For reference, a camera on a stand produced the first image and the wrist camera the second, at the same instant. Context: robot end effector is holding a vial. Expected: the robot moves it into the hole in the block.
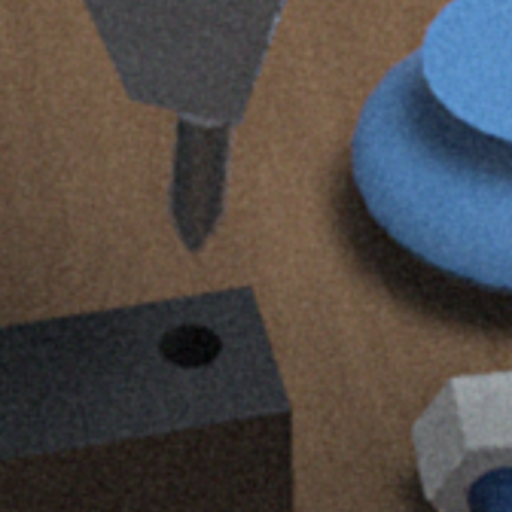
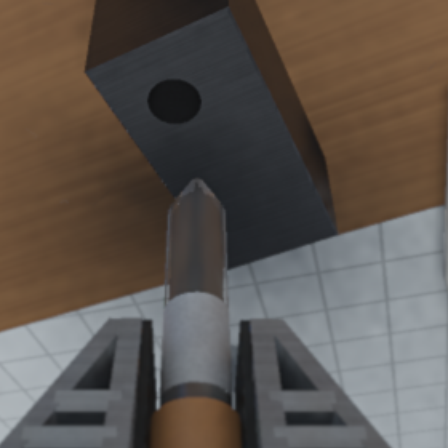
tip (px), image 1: (193, 250)
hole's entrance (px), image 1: (190, 346)
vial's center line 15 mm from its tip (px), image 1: (199, 177)
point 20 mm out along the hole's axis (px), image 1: (185, 254)
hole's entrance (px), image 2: (174, 102)
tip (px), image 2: (197, 184)
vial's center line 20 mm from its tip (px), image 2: (196, 267)
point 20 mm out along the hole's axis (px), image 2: (172, 173)
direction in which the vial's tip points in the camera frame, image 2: [-0.02, -0.74, 0.68]
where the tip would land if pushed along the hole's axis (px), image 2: (196, 91)
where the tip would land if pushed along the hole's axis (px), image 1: (199, 367)

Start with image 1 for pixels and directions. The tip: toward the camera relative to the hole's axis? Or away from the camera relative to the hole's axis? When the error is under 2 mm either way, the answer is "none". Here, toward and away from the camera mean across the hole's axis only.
toward

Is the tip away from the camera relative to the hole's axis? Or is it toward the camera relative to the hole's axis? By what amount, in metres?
toward, 0.0048 m

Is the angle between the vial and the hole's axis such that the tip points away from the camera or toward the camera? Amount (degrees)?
away, 1°

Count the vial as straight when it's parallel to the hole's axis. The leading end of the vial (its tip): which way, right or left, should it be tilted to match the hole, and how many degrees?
Right, 5°

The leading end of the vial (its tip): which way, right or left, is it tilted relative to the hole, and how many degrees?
Left, 5°

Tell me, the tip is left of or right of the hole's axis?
right

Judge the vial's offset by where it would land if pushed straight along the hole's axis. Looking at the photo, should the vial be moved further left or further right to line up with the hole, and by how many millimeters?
Further left, 1.2 mm

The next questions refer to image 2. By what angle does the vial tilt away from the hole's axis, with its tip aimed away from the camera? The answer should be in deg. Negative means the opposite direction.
6

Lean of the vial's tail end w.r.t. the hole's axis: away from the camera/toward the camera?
toward
